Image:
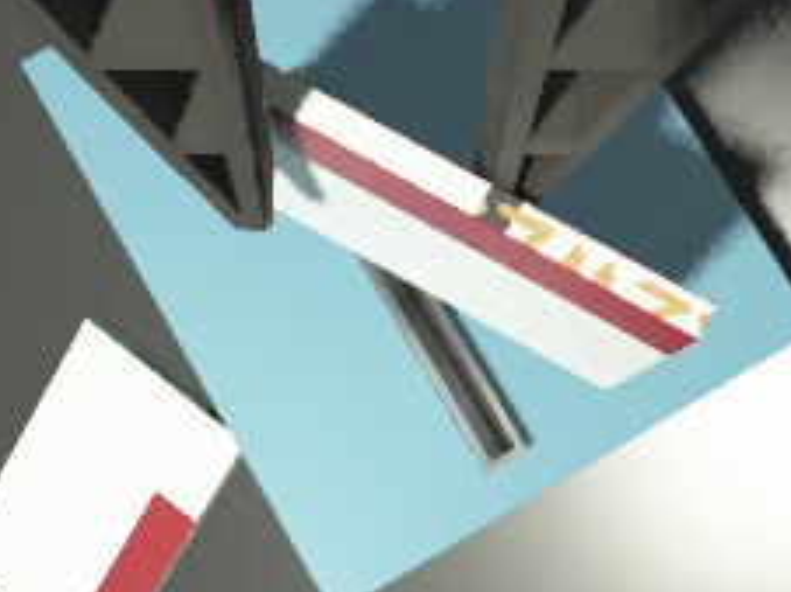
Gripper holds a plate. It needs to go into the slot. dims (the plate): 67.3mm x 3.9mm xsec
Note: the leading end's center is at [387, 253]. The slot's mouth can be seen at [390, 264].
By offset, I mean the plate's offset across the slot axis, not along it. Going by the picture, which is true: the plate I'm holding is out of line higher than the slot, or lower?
lower

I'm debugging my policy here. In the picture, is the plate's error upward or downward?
Downward

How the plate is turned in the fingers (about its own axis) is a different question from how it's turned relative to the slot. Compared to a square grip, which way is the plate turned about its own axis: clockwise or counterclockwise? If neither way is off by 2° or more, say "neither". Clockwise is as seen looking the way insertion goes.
Clockwise

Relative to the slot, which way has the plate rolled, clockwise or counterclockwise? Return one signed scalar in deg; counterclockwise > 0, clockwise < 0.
31

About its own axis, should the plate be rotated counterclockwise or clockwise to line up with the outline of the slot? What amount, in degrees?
31° clockwise

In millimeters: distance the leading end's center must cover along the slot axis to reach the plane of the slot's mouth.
Unclear when looking along the axis: roughly 18 to 38 mm. A side view would settle it.
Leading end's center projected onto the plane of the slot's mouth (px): [385, 290]
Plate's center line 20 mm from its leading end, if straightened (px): [389, 217]
